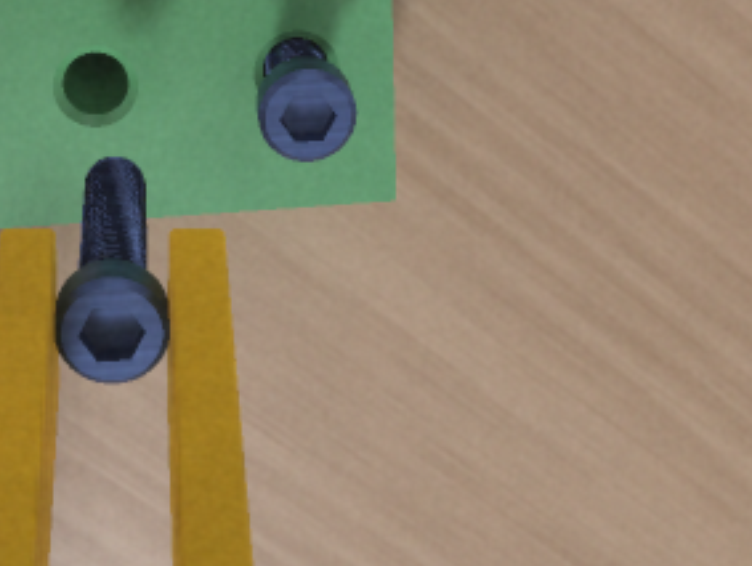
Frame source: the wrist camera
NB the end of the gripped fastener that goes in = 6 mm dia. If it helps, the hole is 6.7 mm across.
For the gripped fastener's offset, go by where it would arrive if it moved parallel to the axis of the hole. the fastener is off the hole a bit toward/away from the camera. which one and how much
away, 5.3 mm
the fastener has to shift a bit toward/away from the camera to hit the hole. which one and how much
toward, 5.3 mm
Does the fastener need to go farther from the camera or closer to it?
Closer to the camera, by 5.3 mm.
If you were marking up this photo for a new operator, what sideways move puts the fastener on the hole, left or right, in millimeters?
Left, 2.2 mm
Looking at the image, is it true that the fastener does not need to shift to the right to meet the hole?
Yes
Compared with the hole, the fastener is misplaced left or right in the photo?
Right
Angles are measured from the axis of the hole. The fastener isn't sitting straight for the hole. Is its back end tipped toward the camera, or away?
Toward
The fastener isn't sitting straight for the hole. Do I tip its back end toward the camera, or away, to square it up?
Away
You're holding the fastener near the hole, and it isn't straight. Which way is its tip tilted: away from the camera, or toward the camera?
away
